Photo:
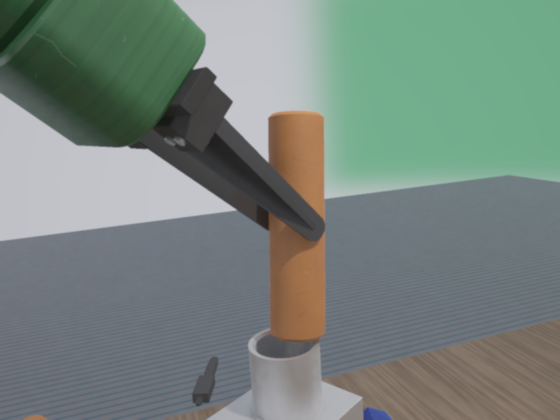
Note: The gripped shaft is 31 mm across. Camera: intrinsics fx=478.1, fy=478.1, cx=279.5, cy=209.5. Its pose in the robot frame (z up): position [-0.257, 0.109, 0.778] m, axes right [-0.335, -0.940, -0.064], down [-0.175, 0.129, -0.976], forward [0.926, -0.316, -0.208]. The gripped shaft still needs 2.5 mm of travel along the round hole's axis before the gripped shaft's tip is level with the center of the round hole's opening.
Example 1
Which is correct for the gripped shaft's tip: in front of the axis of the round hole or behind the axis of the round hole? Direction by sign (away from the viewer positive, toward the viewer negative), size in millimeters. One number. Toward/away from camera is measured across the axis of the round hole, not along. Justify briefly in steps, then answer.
Lower end at (297, 334), round hole at (283, 342)
Gap along the axis ≈ 2.5 mm
Pushed straight in, it lands at (297, 338)
Its miss has a component of 2.4 px away from the viewer
Scale that way ≈ 0.85 px/mm
Offset = 2.4 / 0.85 = 2.8 mm
Answer: 2.8
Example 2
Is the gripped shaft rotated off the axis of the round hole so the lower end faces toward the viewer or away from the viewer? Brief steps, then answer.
Lower end at (297, 334)
50 mm back along its center line: (297, 246)
If it were straight, that would be at (292, 249)
The difference has a component of 4.4 px away from the viewer
At about 0.52 px/mm, that's 4.4 / 0.52 = 8.5 mm
Its rear end leans asin(8.5 / 50) = 10° that way, so its lower end points toward the viewer
Answer: Toward
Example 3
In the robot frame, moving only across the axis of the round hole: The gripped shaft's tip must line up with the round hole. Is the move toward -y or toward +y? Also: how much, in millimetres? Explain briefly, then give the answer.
Move to the right ≈ -8.1 mm, along [-0.33, -0.94, 0.00]
Move away from the viewer ≈ -2.9 mm, along [0.94, -0.33, 0.00]
y: -8.1 × -0.94 + -2.9 × -0.33 = 8.6 mm
Answer: 8.6 mm +y
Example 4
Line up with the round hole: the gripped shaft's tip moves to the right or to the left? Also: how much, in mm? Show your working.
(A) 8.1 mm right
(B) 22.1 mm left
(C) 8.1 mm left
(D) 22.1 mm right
Lower end at (297, 334), round hole at (283, 342)
Gap along the axis ≈ 2.5 mm
Pushed straight in, it lands at (297, 338)
Its miss has a component of 14.4 px to the right
Scale that way ≈ 1.78 px/mm
Offset = 14.4 / 1.78 = 8.1 mm
Answer: C
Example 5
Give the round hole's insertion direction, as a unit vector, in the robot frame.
[0.00, 0.00, -1.00]
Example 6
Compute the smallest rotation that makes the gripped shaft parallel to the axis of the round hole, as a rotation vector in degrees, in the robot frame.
[-6, -8, 0]
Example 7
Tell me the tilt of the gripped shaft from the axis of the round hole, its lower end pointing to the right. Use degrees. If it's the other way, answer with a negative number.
-3
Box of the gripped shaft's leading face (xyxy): [273, 327, 321, 342]
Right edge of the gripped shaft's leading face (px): (321, 334)
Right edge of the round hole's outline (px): (312, 340)
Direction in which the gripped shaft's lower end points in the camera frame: [0.01, 1.00, 0.04]
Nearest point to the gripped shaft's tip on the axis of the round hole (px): (283, 338)
